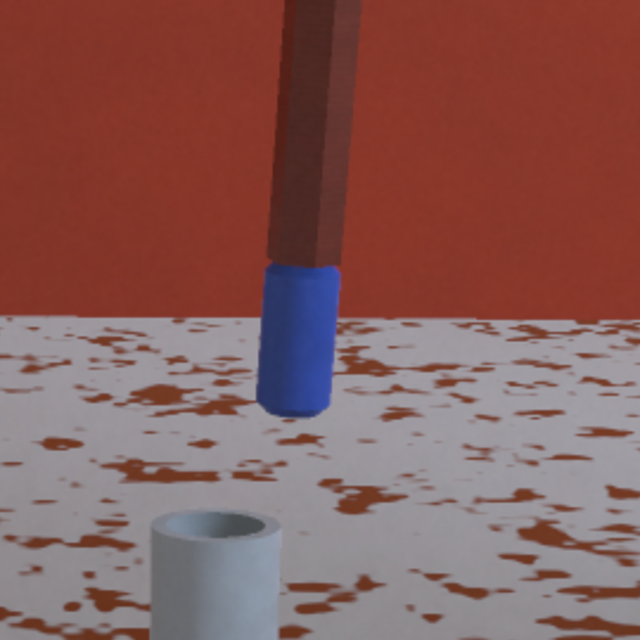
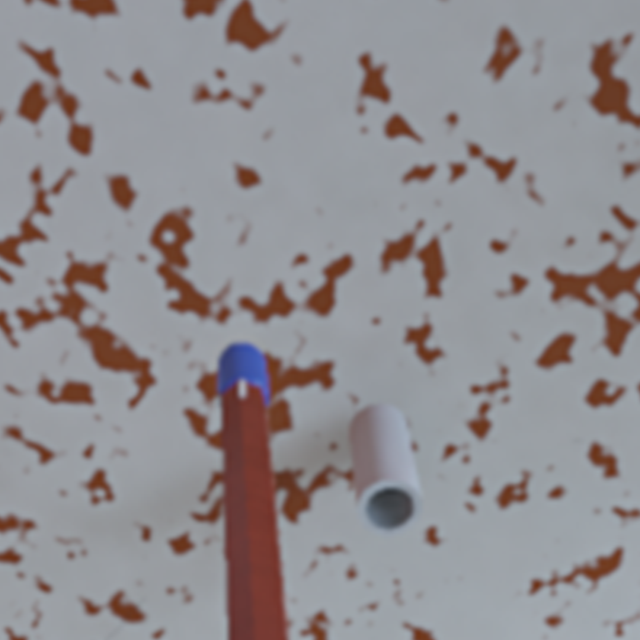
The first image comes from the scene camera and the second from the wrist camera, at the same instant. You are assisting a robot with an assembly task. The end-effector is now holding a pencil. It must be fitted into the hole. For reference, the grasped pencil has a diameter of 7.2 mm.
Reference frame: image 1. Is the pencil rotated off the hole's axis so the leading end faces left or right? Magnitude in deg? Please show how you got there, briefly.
Leading end at (292, 412)
30 mm back along its center line: (316, 94)
If it were straight, that would be at (300, 93)
The difference has a component of 15.3 px right
At about 10.83 px/mm, that's 15.3 / 10.83 = 1.4 mm
Its back end leans asin(1.4 / 30) = 3° that way, so its leading end points left
=> left, 3°

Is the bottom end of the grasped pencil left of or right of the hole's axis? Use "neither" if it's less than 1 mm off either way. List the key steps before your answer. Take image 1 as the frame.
Leading end at (292, 412), hole at (215, 524)
Gap along the axis ≈ 1.9 mm
Pushed straight in, it lands at (291, 431)
Its miss has a component of 73.3 px right
Scale that way ≈ 11.08 px/mm
Offset = 73.3 / 11.08 = 6.6 mm
=> right

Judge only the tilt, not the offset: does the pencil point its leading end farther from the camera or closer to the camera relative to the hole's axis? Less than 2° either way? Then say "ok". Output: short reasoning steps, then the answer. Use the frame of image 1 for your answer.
If it were straight, the pencil would be seen about 78° from end-on
It's seen about 77° from end-on
Its back end leans 78 - 77 = 1° closer to the camera, so its leading end points farther from the camera
=> ok

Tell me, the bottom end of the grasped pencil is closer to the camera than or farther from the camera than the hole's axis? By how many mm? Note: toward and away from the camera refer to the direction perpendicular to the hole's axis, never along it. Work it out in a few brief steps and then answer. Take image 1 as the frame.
Image 1: leading end at (292, 412), hole at (215, 524)
Image 2: leading end at (241, 361), hole at (389, 508)
Let g be the gap along the axis, d the offset away from image 1's camera, and s the offset to the right in image 1
s ≈ 6.6 mm
In image 1 it looks 10.9 mm out along the axis: 0.97 g + 0.25 d = 10.9
In image 2 it looks -25.5 mm out along the axis: 0.53 g - 0.64 d - 0.56 s = -25.5
Solving: g = 2.0 mm, d = 35.7 mm
=> farther, 35.7 mm
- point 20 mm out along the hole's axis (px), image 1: (220, 288)
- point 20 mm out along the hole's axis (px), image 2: (400, 575)
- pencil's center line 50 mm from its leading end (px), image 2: (252, 530)
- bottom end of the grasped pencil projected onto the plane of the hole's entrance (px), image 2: (241, 356)

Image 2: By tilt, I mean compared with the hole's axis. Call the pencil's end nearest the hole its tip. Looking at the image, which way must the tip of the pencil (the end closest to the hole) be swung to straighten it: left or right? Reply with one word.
right

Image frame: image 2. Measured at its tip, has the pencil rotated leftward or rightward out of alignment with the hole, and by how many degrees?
Leftward, 2°

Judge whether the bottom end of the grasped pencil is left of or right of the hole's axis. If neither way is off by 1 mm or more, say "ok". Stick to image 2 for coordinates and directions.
left
